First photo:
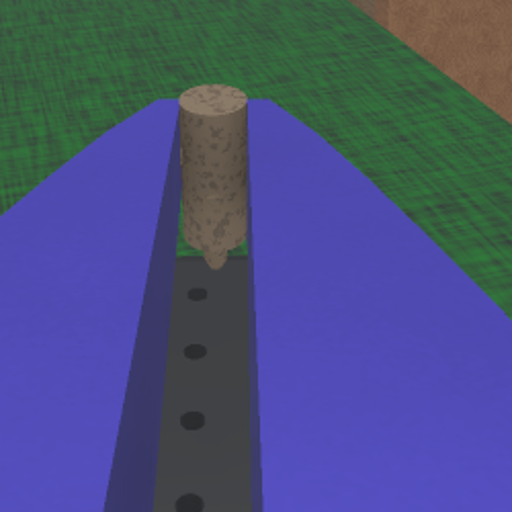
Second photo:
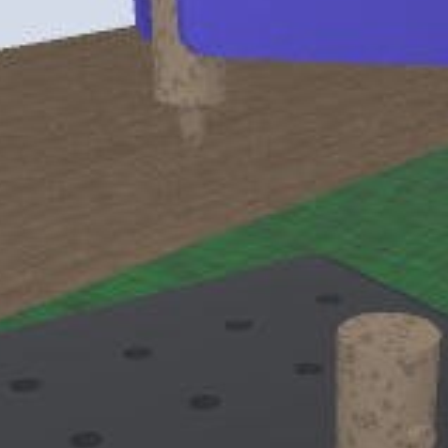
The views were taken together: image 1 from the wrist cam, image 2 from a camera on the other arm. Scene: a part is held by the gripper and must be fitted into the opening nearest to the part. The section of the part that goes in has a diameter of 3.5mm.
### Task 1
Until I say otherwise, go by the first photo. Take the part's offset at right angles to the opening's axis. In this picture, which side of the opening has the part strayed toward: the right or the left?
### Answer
It has strayed toward the right.

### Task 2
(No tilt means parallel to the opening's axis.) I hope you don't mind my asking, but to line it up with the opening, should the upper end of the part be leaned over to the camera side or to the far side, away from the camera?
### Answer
Far side

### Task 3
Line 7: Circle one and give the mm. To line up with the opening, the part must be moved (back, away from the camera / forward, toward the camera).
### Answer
Forward, toward the camera, 3.3 mm

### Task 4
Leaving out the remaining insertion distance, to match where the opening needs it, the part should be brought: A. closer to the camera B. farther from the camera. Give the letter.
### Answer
A
